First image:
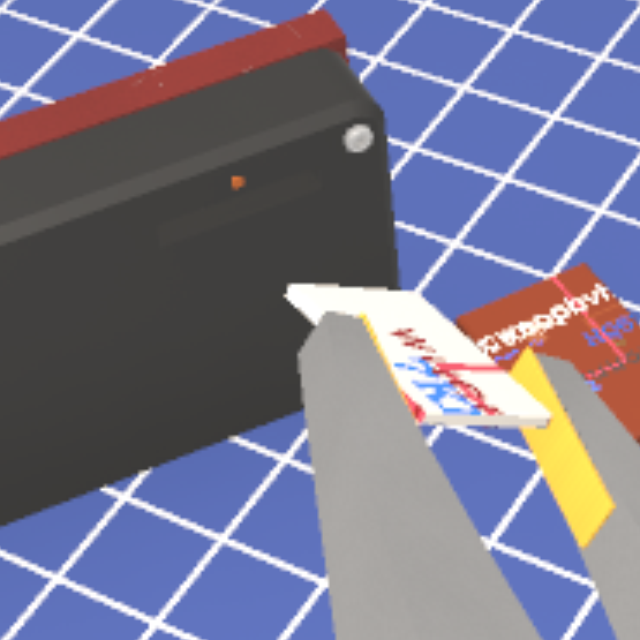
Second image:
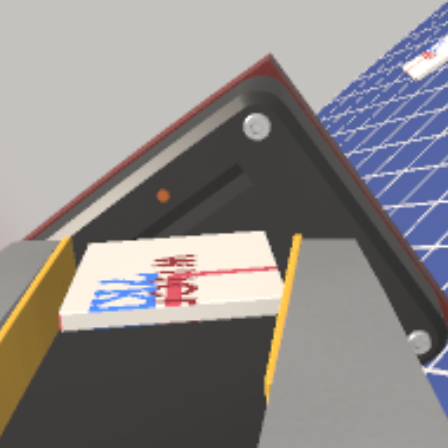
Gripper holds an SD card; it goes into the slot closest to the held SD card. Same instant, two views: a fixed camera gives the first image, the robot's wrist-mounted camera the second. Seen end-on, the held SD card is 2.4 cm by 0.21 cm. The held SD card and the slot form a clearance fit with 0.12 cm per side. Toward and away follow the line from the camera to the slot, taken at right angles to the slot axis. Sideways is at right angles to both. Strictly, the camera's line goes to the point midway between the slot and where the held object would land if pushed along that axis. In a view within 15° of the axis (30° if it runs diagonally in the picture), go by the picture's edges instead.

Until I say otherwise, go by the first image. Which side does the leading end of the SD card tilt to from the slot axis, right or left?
Left
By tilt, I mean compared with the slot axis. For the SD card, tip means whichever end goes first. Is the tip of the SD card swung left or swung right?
It's swung left.
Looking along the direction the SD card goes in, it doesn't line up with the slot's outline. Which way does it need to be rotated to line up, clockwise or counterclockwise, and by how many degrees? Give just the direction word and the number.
counterclockwise 34
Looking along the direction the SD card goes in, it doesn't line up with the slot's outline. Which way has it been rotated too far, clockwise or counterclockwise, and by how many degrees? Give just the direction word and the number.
clockwise 34
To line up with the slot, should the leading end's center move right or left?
Left
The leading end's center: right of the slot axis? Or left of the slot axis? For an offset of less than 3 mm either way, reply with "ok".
Right
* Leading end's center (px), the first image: [351, 293]
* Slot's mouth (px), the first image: [240, 206]
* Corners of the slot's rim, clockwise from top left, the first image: [156, 225], [320, 165], [322, 188], [159, 247]
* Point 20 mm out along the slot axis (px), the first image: [295, 289]
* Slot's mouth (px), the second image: [182, 218]
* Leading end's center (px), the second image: [177, 244]
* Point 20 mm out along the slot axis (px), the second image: [166, 263]
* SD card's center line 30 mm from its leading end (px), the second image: [173, 308]
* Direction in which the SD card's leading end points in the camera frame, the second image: [-0.20, -0.26, 0.94]
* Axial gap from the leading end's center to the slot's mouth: 27.3 mm
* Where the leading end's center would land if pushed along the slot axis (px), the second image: [197, 185]
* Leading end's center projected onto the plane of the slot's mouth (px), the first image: [273, 179]
